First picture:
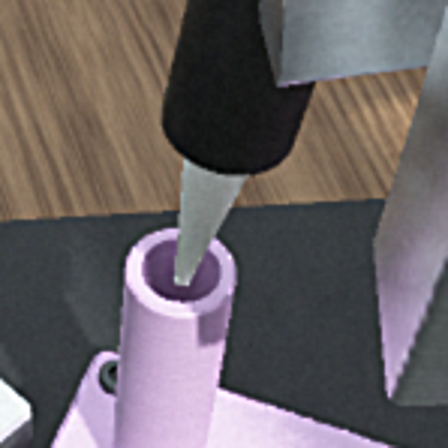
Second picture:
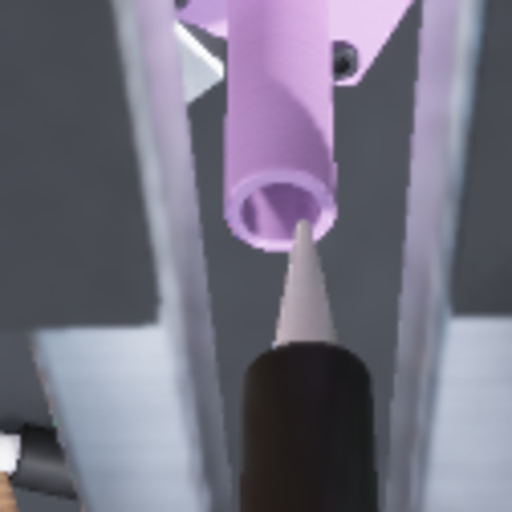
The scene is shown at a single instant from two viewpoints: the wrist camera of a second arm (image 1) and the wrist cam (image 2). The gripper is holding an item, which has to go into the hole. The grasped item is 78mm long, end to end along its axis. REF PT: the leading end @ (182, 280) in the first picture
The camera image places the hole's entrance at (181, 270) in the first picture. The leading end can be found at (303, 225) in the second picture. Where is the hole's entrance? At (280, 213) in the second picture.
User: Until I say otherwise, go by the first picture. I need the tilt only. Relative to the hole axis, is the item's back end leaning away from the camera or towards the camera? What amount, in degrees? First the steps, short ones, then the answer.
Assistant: If it were straight, the item would be seen about 37° from end-on
It's seen about 39° from end-on
Its back end leans 39 - 37 = 2° away from the camera, so its leading end points towards the camera
Final answer: 2° away

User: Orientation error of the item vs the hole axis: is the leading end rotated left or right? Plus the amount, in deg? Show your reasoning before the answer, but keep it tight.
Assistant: Leading end at (182, 280)
30 mm back along its center line: (228, 124)
If it were straight, that would be at (202, 125)
The difference has a component of 25.6 px right
At about 8.67 px/mm, that's 25.6 / 8.67 = 3.0 mm
Its back end leans asin(3.0 / 30) = 6° that way, so its leading end points left
Final answer: 6° left

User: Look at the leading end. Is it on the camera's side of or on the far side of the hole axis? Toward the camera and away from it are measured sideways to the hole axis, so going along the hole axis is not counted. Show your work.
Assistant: The first picture: leading end at (182, 280), hole at (181, 270)
The second picture: leading end at (303, 225), hole at (280, 213)
Let g be the gap along the axis, d the offset away from the first picture's camera, and s the offset to the right in the first picture
s ≈ 0.3 mm
In the first picture it looks -1.3 mm out along the axis: 0.6 g + 0.8 d = -1.3
In the second picture it looks 1.6 mm out along the axis: 0.7 g - 0.16 d - 0.69 s = 1.6
Solving: g = 1.9 mm, d = -3.0 mm
Final answer: Camera's side
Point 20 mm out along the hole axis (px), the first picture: (193, 172)
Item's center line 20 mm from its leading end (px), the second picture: (305, 330)
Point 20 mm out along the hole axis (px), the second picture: (281, 328)
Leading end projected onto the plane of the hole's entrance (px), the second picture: (303, 215)
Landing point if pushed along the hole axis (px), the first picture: (180, 288)

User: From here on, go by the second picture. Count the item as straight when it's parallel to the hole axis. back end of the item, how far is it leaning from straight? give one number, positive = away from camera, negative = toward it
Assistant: -6°

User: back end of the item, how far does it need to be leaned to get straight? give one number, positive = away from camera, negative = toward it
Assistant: +6°
